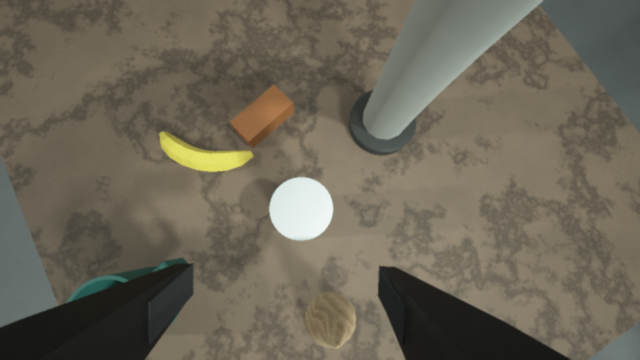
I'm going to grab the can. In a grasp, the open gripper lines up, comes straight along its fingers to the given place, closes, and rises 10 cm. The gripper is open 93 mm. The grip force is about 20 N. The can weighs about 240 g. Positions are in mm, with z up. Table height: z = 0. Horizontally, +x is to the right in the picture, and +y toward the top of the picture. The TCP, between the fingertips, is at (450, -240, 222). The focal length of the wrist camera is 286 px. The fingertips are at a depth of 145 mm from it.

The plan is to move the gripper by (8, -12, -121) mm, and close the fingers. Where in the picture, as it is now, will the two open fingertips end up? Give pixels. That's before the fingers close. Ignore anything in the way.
(254, 272) and (356, 273)

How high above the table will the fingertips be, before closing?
101 mm

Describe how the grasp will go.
The fingers miss it, and close on air.

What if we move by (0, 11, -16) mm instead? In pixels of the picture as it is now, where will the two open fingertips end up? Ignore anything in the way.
(206, 254) and (370, 256)

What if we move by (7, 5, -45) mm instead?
(231, 261) and (371, 262)

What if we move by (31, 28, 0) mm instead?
(257, 221) and (432, 224)

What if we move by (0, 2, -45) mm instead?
(220, 265) and (361, 267)
